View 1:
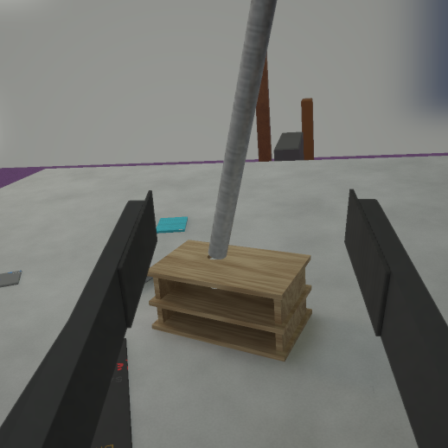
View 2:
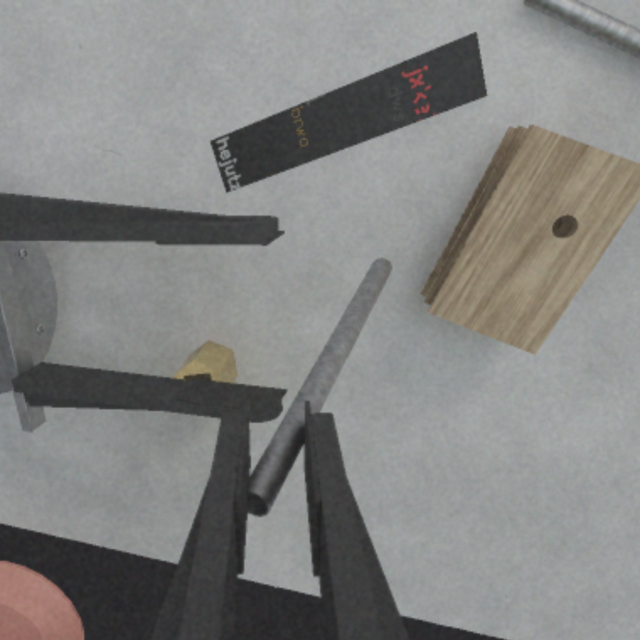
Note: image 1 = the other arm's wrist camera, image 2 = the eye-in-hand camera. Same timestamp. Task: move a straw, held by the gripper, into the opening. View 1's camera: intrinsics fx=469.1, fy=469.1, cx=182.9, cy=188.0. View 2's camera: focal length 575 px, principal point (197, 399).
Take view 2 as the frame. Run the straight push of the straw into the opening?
No. Swing the straw's rear end 13° right and 14° up in the image, pivoting on its leading end. Shift the straw 6.21 cm right and 1.17 cm up in the image. Then slide it straight in.
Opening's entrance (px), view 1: (215, 256)
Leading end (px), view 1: (217, 253)
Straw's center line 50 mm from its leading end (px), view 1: (240, 130)
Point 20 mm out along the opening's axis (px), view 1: (212, 219)
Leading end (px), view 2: (381, 267)
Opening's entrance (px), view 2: (565, 227)
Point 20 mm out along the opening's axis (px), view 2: (585, 235)
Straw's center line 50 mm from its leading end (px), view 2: (341, 342)
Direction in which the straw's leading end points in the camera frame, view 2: [0.45, -0.58, 0.68]
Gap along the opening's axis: 2.86 cm
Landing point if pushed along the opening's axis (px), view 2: (378, 253)
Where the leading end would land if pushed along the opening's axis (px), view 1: (223, 321)
